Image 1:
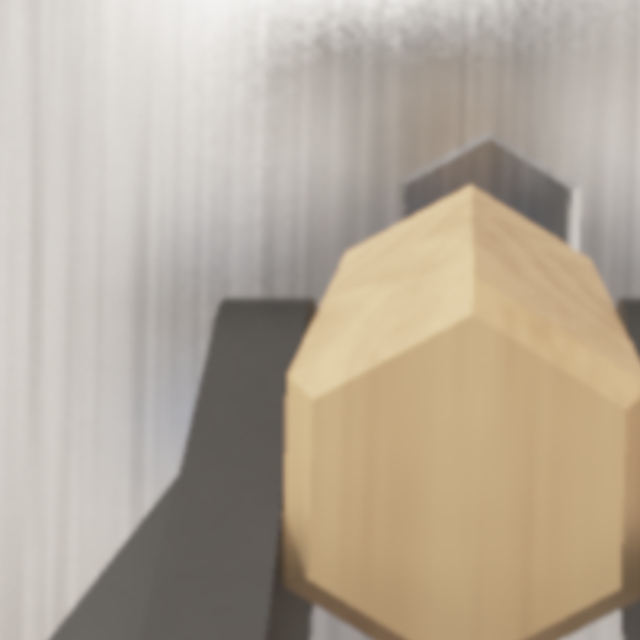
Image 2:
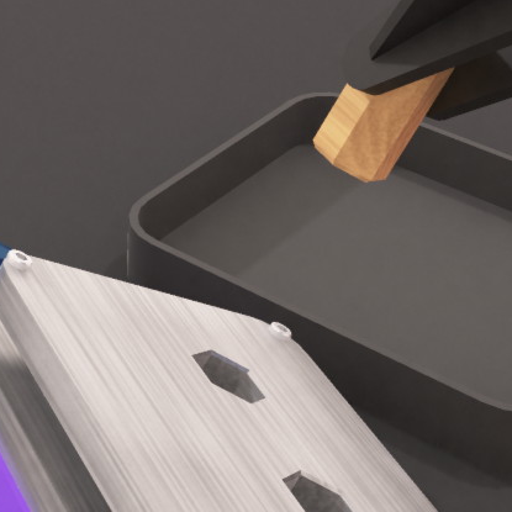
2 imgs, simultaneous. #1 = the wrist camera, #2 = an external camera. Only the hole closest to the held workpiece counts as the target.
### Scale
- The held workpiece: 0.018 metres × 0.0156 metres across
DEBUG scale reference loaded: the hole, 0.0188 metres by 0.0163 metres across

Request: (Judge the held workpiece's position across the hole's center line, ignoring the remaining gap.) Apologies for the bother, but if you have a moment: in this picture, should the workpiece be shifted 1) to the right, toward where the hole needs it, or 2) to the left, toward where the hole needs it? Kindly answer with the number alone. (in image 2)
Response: 1

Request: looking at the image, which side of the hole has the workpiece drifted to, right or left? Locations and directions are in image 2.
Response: left

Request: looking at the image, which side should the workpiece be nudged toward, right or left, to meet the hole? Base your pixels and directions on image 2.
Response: right
